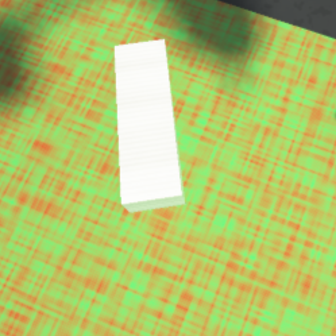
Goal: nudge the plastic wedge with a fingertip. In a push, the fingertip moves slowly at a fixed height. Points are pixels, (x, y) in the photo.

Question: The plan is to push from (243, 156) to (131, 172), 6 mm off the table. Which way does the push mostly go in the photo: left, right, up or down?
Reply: left

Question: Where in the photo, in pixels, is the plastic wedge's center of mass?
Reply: (148, 138)

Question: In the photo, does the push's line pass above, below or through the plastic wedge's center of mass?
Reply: Below it

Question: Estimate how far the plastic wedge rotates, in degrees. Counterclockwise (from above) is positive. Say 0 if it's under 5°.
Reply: -36
